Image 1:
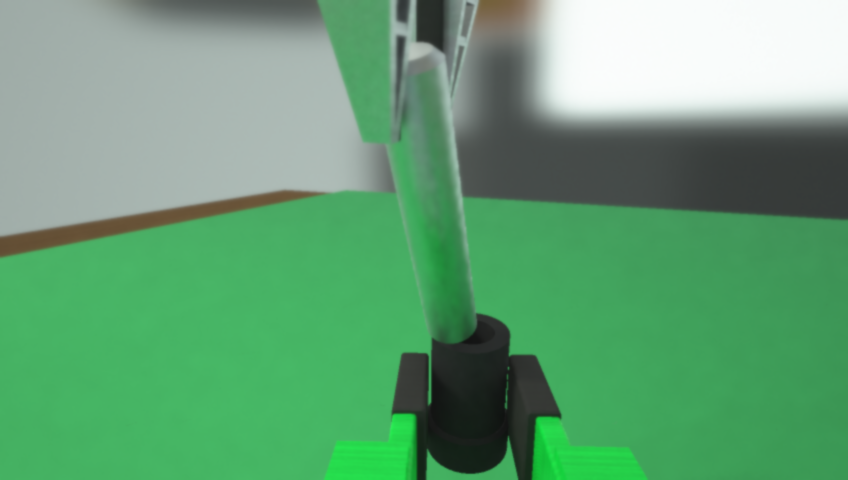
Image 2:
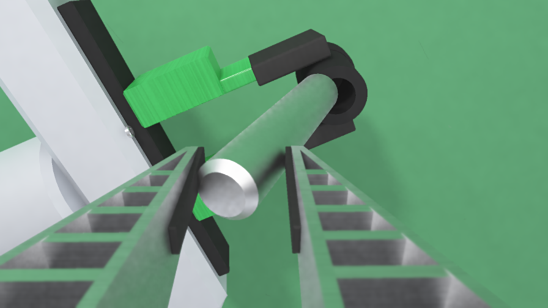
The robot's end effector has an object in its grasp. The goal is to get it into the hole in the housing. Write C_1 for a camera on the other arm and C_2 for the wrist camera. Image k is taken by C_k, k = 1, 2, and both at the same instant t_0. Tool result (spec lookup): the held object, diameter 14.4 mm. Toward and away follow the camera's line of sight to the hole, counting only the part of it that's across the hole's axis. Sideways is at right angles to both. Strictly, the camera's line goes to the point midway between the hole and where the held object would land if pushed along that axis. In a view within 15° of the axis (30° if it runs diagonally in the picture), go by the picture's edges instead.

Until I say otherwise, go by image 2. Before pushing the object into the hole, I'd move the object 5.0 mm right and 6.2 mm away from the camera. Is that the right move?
Not yet. Swing the object's tail end 19° right and 10° away from the camera, pivoting on its leading end. Then make that move, and guide it straight in.
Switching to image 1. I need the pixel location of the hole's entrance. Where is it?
(470,331)
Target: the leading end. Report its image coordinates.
(452,327)
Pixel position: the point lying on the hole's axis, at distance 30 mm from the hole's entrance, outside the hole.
(474,237)
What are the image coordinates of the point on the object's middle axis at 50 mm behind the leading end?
(427,181)
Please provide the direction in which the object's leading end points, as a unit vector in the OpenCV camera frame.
[0.15, 0.77, 0.62]
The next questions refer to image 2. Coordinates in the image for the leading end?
(319,91)
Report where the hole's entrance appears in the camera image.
(336,96)
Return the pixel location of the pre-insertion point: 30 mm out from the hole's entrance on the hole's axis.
(351,125)
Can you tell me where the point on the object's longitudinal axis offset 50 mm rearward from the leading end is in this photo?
(271,142)
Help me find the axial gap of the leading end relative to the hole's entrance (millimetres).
4.4 mm
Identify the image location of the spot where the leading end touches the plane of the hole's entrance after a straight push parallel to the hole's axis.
(318,88)
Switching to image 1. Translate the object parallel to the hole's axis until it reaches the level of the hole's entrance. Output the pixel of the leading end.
(452,340)
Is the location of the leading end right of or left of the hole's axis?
left
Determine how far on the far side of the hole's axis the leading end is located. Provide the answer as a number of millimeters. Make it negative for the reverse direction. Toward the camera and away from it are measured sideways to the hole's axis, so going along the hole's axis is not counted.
-5.9
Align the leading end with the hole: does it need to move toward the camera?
no
